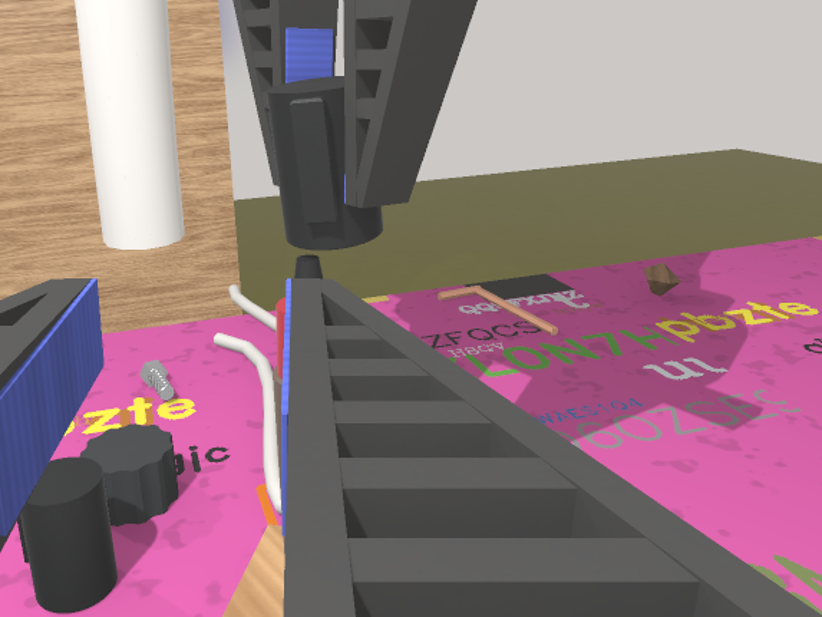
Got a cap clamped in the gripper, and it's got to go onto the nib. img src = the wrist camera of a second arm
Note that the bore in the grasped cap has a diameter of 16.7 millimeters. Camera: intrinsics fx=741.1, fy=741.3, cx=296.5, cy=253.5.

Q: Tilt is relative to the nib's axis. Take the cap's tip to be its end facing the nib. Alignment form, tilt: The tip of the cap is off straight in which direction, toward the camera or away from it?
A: The tip is off straight by 3.0° away from the camera.

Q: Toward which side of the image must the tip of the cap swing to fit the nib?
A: Left

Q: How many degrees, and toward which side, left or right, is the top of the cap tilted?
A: 4.0 degrees, left

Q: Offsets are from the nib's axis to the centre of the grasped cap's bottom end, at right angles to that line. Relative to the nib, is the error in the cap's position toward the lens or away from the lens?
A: Away from the lens

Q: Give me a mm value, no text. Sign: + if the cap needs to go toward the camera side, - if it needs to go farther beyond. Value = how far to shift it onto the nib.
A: 6

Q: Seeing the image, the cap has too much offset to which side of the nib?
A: The right

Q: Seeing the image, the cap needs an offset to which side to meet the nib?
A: The left

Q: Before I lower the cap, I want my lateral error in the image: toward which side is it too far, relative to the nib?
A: The right.
